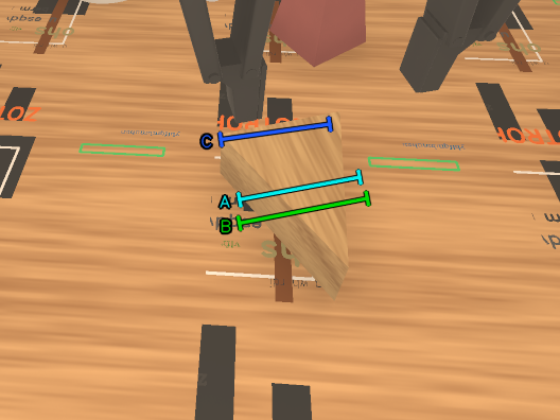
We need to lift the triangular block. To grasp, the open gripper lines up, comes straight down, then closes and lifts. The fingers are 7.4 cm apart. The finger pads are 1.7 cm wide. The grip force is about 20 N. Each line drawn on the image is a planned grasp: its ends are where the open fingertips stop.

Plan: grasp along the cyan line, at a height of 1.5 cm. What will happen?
It's held firmly, and lifts cleanly.
